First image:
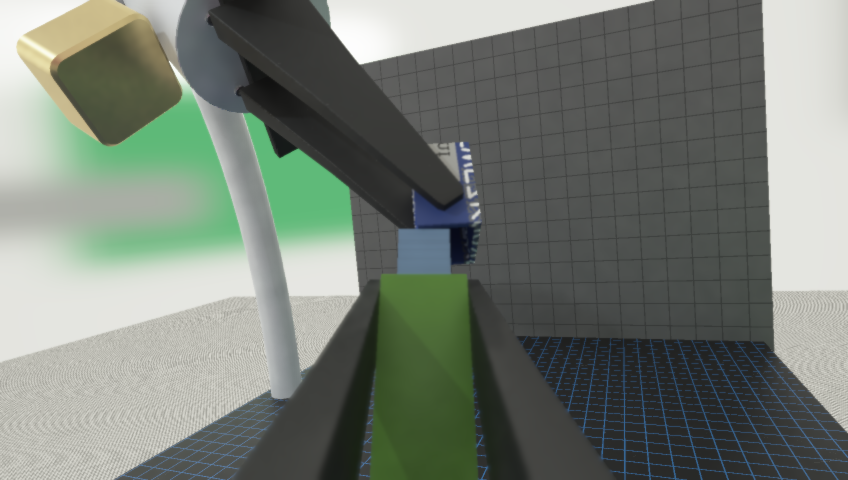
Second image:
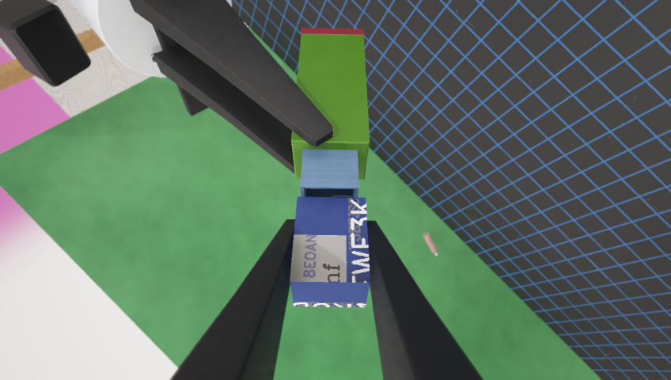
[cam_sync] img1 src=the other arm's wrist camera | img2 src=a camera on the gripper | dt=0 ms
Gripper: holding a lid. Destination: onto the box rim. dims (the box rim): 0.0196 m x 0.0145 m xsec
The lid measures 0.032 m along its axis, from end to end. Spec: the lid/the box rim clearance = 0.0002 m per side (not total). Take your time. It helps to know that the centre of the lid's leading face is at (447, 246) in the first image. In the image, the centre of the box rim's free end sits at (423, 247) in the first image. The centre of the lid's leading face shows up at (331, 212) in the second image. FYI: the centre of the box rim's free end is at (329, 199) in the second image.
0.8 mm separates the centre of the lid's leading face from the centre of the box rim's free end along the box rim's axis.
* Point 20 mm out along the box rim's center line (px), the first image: (423, 195)
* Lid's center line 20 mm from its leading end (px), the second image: (330, 261)
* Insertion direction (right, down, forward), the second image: [0.01, -0.82, 0.57]
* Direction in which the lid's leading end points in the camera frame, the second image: [0.01, -0.78, 0.62]
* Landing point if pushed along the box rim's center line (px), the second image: (331, 210)
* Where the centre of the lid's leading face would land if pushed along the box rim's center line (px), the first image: (447, 248)
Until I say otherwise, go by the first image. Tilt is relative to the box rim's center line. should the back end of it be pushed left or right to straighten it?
right
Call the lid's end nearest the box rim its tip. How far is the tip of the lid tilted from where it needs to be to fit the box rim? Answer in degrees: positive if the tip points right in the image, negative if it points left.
+4.1°
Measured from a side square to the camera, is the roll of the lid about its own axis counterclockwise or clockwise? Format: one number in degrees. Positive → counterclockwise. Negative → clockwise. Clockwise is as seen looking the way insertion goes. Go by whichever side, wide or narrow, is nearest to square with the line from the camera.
5.9
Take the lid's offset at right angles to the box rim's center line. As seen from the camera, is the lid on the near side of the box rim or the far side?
far
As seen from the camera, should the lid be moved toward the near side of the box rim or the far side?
near
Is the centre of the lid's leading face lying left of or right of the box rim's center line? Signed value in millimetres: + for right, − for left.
7
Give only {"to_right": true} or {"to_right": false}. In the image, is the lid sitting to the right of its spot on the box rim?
{"to_right": true}
